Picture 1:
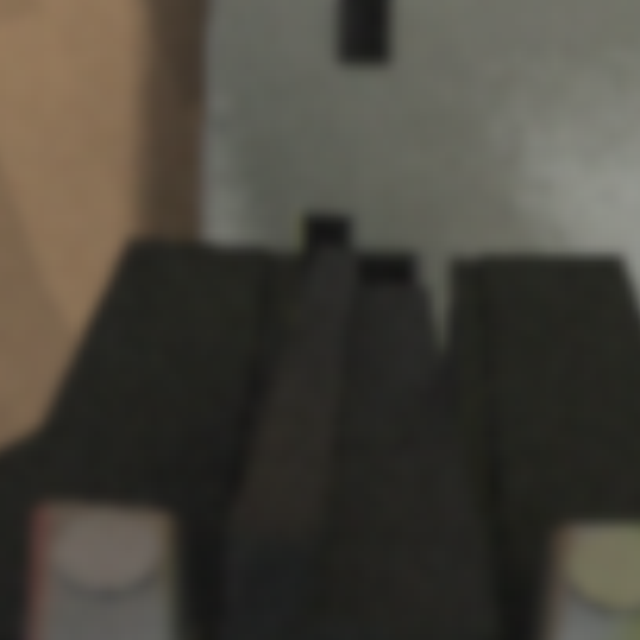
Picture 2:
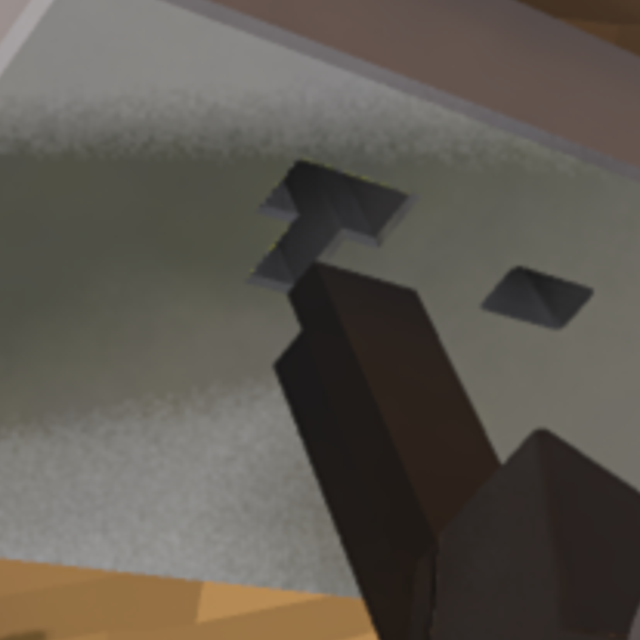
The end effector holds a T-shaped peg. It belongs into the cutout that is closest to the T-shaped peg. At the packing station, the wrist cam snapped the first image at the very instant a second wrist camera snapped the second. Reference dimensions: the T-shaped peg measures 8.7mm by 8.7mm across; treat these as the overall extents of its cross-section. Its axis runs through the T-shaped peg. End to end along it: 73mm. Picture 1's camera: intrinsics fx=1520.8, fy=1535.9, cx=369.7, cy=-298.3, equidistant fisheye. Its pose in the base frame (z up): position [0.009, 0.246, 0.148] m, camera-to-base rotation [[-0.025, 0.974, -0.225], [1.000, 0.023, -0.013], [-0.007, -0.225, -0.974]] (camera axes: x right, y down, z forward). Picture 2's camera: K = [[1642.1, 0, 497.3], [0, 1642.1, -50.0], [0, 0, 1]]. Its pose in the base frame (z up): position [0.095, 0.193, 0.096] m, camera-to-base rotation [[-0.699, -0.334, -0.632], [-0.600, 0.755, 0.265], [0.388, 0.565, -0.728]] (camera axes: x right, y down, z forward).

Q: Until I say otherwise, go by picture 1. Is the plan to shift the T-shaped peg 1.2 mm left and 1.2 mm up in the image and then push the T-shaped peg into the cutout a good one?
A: Yes. It's already straight, so go ahead.
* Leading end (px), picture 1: [373, 300]
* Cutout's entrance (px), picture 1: [358, 273]
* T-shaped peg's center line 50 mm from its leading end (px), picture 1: [367, 471]
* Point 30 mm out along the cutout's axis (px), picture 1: [351, 341]
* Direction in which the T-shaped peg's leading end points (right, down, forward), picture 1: [0.01, 0.23, 0.97]
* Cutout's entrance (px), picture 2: [316, 233]
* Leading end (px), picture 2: [324, 317]
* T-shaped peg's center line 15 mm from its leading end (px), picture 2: [405, 506]
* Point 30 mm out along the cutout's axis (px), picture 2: [486, 615]
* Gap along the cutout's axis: 6.9 mm
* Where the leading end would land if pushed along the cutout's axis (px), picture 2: [293, 243]
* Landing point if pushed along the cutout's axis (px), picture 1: [373, 287]
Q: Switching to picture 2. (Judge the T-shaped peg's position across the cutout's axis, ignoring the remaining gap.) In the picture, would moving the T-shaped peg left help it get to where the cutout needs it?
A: No
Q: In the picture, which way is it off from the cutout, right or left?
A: left
